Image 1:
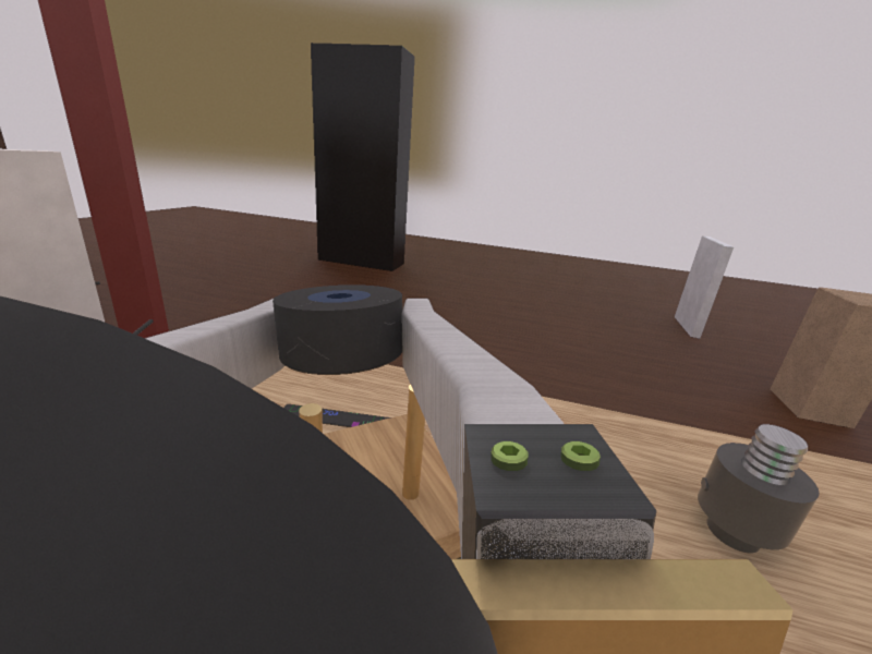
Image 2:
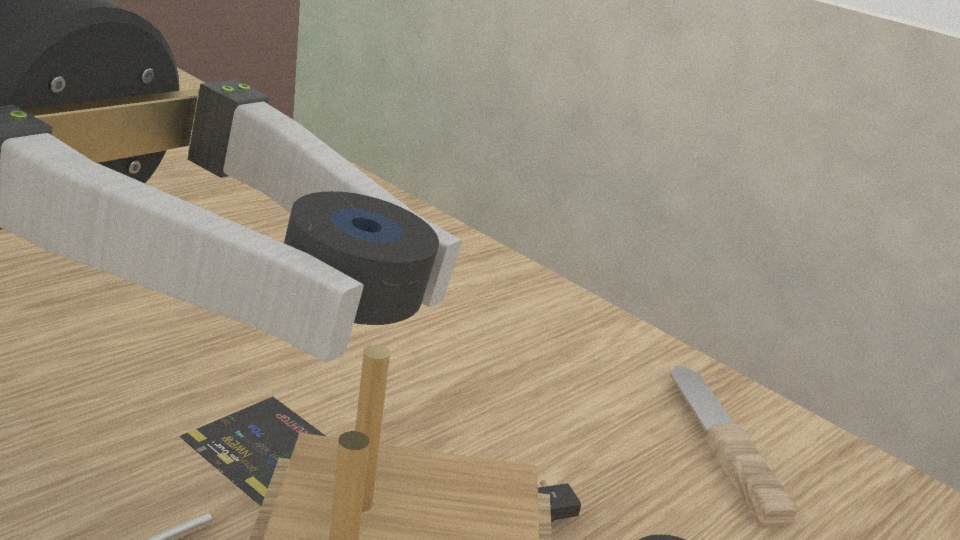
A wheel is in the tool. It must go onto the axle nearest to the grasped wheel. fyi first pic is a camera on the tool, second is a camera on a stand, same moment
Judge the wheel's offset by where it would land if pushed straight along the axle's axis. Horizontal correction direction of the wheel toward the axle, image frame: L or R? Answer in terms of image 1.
L
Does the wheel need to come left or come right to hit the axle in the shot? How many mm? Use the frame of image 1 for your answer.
Left, 11.8 mm
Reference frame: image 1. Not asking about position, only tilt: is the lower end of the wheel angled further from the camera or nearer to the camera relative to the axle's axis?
nearer
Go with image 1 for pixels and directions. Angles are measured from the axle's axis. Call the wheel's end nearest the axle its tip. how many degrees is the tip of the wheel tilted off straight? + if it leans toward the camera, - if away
+8°
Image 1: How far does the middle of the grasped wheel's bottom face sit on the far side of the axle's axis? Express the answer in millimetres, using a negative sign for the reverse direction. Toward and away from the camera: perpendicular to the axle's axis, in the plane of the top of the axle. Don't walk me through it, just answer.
-6.2
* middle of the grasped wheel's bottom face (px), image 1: (343, 352)
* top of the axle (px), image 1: (310, 409)
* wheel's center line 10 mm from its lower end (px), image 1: (341, 324)
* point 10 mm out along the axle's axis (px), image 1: (309, 386)
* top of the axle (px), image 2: (376, 351)
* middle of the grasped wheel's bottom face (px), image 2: (350, 286)
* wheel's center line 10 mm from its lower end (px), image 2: (358, 255)
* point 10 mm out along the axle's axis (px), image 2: (380, 323)
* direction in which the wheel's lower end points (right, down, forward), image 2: [-0.29, 0.86, 0.42]
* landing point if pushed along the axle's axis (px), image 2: (342, 365)
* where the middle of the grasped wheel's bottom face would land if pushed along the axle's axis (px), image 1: (344, 416)
